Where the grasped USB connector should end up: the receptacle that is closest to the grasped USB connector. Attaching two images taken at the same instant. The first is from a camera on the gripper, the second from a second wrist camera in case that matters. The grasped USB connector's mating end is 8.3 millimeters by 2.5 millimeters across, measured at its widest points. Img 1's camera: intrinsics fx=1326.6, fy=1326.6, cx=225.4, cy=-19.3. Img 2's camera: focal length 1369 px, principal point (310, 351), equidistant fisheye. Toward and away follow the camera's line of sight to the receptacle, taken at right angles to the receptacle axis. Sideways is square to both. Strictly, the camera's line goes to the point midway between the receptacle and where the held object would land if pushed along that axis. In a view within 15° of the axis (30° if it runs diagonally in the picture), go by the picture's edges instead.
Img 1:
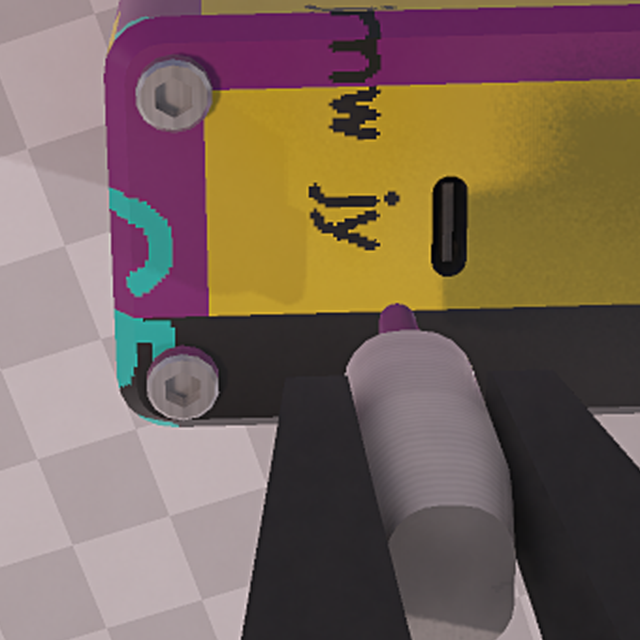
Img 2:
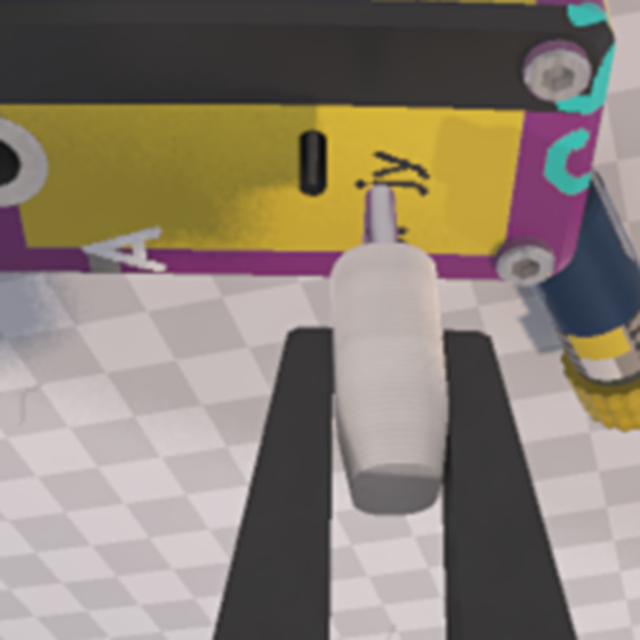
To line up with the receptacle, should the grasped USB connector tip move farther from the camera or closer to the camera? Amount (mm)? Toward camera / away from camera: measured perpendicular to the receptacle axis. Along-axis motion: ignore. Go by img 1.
Closer, 2.6 mm

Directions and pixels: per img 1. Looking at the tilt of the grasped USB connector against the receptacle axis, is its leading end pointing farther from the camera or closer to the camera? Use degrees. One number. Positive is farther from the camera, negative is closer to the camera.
6

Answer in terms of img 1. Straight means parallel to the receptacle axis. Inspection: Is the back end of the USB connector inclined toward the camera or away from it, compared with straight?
The back end is inclined 6° toward the camera.

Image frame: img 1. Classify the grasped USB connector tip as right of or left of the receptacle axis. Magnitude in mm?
Left, 7.1 mm

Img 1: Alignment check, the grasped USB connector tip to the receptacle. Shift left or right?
Right

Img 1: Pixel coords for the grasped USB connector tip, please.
(396, 357)

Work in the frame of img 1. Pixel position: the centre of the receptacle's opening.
(449, 226)

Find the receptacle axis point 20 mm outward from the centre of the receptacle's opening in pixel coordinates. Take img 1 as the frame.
(506, 354)

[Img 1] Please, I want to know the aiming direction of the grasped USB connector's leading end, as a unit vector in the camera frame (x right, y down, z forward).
[0.02, -0.15, 0.99]

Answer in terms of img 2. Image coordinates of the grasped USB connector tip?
(378, 215)

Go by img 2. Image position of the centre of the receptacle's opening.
(312, 163)

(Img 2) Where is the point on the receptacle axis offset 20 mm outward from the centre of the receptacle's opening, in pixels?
(307, 325)

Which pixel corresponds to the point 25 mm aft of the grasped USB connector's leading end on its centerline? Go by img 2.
(394, 469)

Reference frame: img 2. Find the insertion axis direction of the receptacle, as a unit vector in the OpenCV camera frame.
[0.02, -0.77, 0.64]

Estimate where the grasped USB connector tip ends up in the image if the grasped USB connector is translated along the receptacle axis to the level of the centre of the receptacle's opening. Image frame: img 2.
(376, 127)

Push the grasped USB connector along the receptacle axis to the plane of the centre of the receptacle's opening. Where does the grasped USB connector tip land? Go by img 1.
(375, 283)
